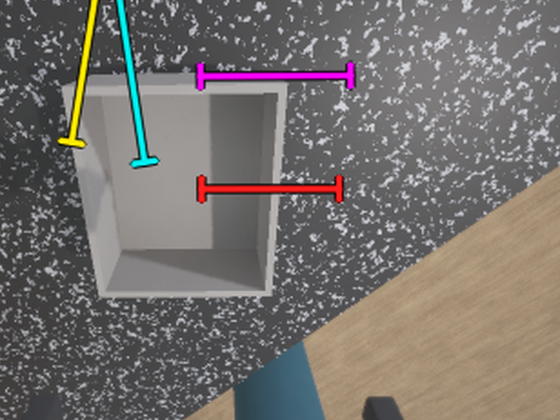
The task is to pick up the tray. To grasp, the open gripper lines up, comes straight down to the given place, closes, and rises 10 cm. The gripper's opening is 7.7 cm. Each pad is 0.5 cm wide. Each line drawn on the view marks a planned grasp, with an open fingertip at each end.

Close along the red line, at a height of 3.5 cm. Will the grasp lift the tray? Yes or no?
Yes
